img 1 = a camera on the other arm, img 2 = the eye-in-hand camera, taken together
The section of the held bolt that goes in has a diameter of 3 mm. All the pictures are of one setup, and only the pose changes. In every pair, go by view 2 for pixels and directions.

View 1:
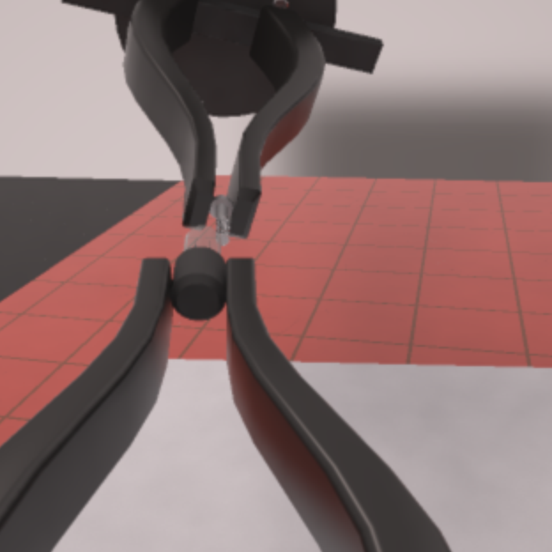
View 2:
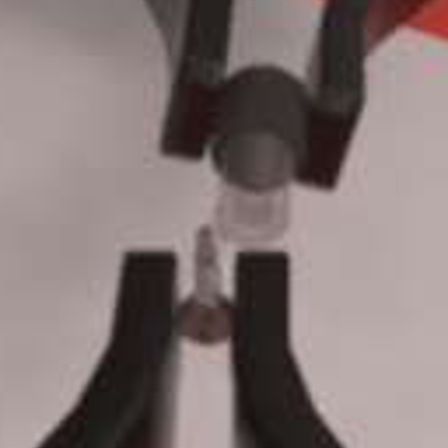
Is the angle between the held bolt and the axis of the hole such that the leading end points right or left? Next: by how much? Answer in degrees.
3° left
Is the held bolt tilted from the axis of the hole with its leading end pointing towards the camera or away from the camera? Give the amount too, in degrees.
4° away
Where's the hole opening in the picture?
(251, 218)
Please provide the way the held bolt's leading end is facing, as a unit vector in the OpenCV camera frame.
[-0.01, -0.63, 0.78]

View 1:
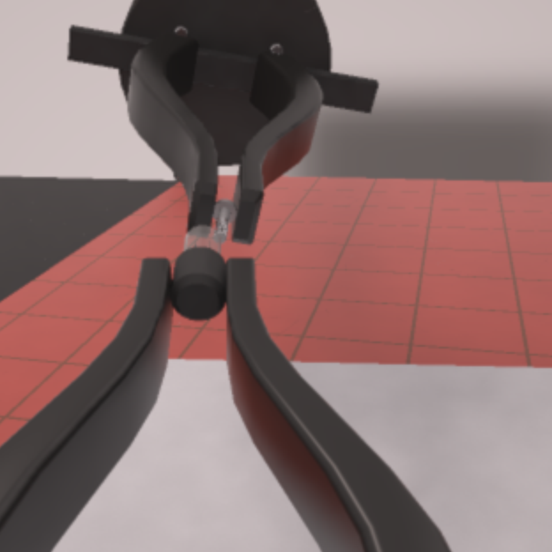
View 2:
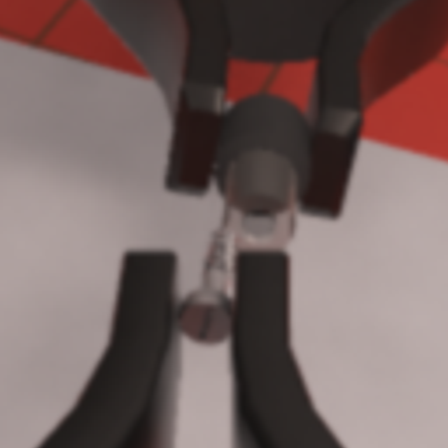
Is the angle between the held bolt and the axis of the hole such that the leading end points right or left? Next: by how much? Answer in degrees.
3° right
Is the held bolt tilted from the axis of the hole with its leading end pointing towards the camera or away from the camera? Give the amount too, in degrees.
2° towards
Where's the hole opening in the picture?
(258, 226)
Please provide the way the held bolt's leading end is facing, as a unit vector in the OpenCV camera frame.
[0.09, -0.58, 0.81]

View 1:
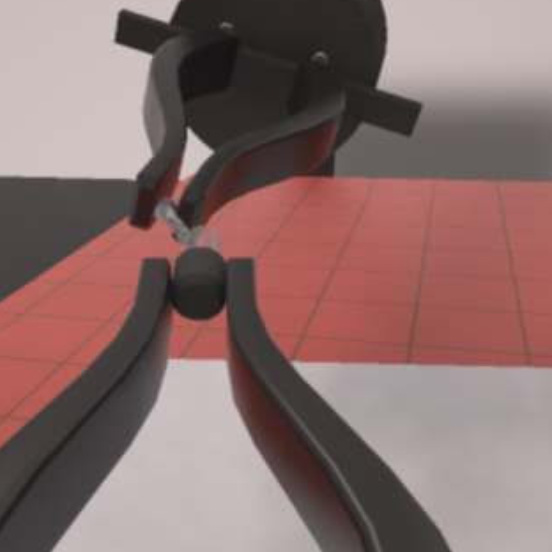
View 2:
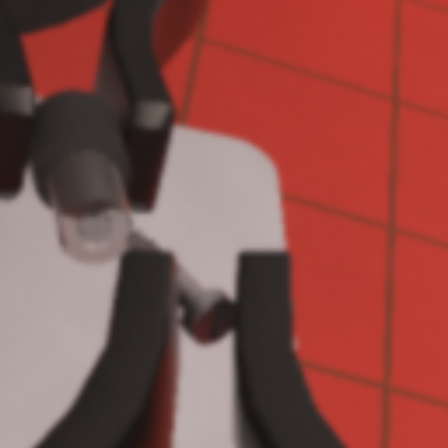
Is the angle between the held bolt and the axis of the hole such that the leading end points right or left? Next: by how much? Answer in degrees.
19° left
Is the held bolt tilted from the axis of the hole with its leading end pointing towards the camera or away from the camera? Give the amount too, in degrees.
9° towards
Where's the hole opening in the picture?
(96, 232)
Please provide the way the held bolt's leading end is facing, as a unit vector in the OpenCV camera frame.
[-0.54, -0.57, 0.61]

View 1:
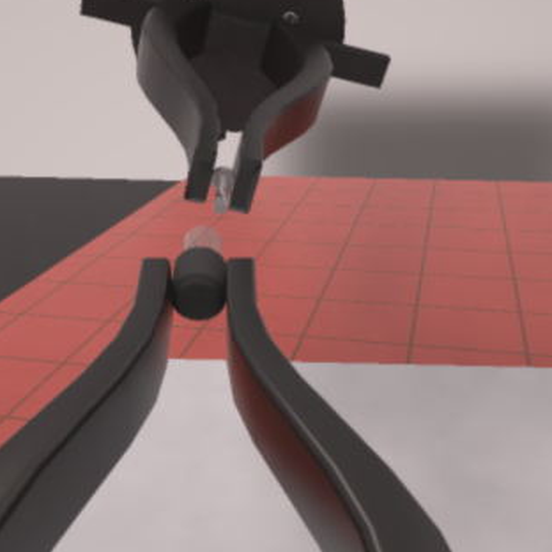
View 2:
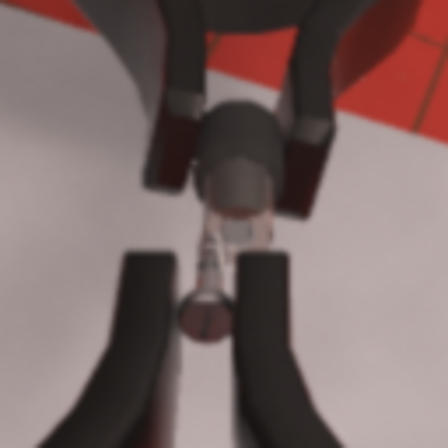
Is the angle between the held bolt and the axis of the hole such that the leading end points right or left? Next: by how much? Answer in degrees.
1° right
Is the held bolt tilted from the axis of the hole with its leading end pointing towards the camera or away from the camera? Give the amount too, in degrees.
4° away
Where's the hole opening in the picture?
(237, 235)
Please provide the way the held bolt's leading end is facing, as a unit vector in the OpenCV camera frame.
[0.01, -0.55, 0.84]

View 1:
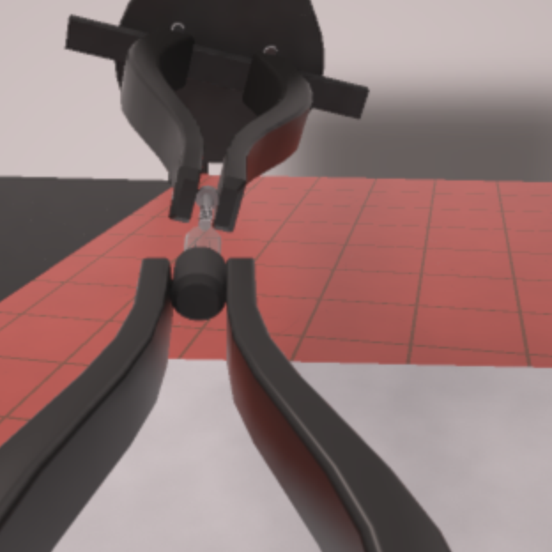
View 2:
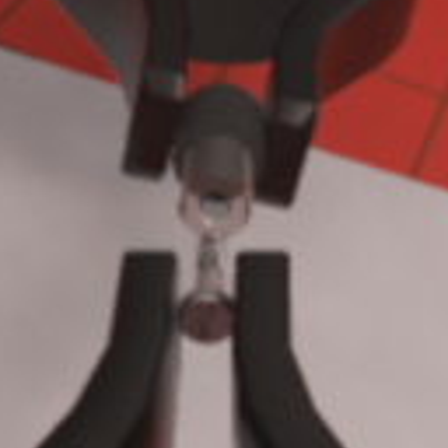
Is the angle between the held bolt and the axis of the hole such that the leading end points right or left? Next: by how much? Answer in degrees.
0°
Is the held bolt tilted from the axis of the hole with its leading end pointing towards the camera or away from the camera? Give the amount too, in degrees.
0°
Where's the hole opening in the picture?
(214, 209)
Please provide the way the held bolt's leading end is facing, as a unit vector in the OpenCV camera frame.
[0.01, -0.55, 0.84]
